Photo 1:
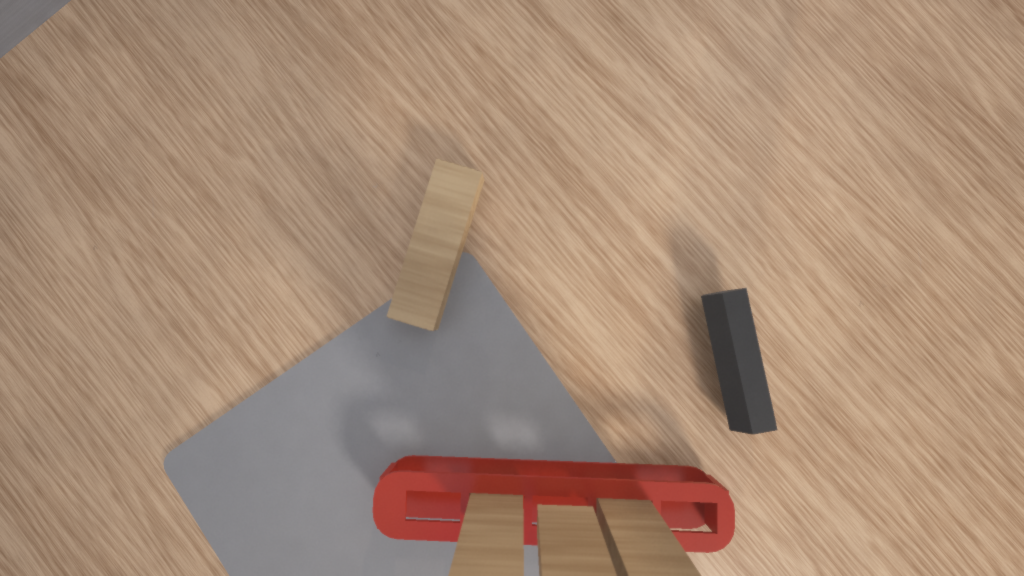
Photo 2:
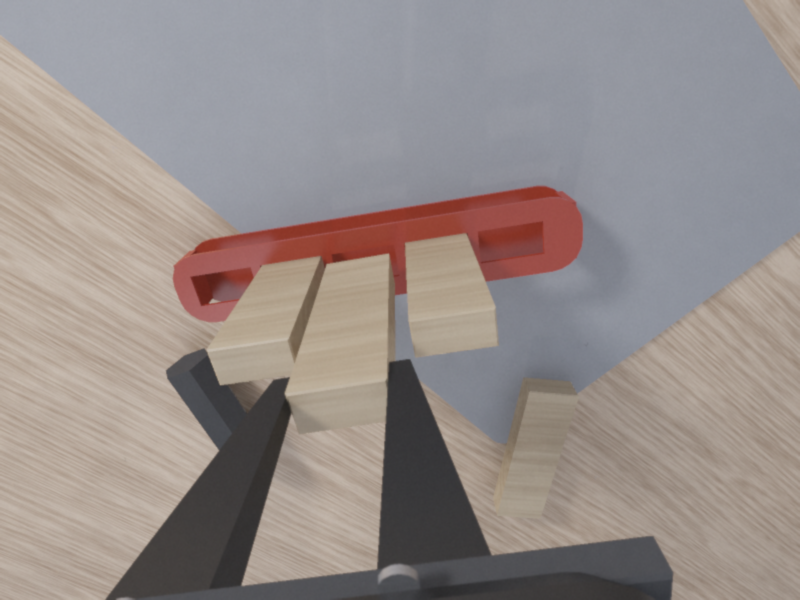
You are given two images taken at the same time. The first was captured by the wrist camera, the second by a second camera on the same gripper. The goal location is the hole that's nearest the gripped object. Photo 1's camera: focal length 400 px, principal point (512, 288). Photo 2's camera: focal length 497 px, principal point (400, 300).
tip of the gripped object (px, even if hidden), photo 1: (564, 519)
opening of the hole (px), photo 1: (560, 511)
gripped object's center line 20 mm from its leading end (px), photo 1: (569, 545)
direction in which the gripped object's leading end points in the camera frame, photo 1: [0.03, 0.05, 1.00]
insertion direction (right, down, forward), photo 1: [0.02, 0.05, 1.00]
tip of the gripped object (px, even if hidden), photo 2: (361, 273)
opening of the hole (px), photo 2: (365, 265)
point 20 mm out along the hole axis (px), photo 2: (362, 285)
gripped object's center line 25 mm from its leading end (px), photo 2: (357, 300)
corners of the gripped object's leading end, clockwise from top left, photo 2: (328, 264), (387, 254), (393, 281), (335, 291)
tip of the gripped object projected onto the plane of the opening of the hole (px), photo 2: (362, 266)
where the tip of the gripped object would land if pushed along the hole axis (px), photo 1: (563, 511)
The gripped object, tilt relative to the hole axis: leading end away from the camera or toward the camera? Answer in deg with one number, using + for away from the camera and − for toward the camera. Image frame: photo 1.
0
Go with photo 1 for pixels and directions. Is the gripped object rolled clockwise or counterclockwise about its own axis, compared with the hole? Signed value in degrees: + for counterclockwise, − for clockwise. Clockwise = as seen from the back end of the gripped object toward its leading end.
1
